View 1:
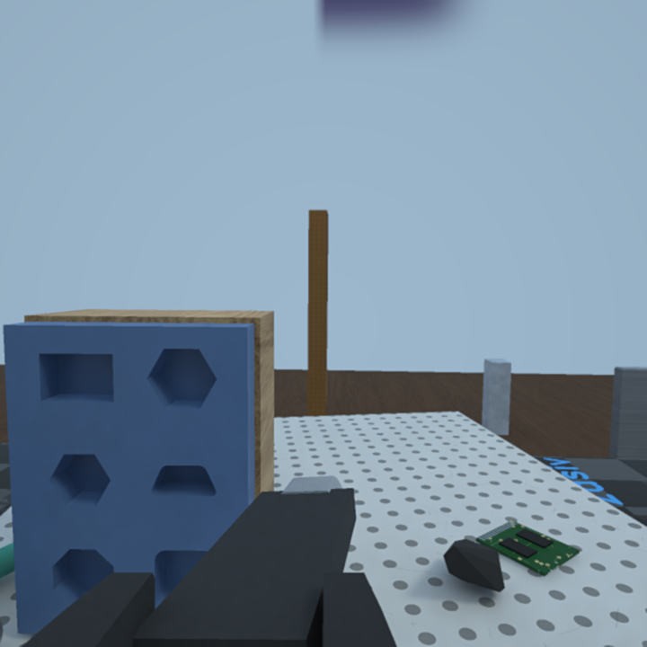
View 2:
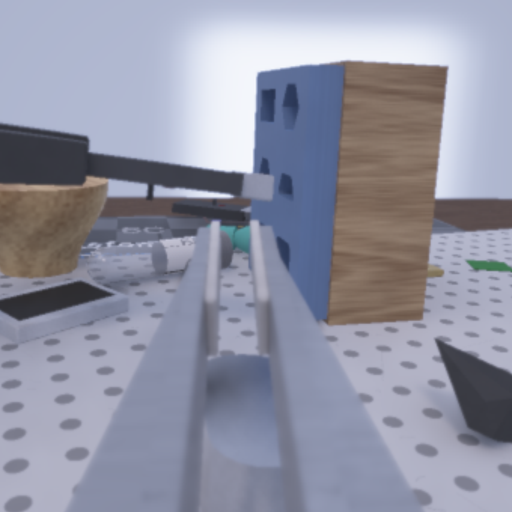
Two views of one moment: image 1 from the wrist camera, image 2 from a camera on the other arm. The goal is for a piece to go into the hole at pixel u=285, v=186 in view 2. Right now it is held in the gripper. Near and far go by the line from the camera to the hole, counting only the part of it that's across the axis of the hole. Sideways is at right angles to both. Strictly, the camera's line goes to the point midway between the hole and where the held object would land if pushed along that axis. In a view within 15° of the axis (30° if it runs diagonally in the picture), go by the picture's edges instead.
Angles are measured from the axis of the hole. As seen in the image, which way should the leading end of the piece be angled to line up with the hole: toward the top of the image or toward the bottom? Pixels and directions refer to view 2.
top
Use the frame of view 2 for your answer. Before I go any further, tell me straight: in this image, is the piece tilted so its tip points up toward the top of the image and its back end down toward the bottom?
No
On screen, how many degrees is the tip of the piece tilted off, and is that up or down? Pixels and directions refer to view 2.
7°, down
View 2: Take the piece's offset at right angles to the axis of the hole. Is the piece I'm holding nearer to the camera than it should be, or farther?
It's nearer than it should be.
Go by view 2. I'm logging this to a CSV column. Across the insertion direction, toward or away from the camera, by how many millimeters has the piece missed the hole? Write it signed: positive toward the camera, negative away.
45.3
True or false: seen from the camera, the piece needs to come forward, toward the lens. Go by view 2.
False
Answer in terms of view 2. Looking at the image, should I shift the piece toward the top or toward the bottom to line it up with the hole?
Shift it toward the top of the image.
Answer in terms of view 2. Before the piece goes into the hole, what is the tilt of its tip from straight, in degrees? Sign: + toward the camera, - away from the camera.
+8°
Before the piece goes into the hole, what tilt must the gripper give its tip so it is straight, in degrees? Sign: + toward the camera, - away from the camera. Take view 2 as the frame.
-8°
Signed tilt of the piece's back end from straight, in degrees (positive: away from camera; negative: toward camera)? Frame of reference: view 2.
+8°
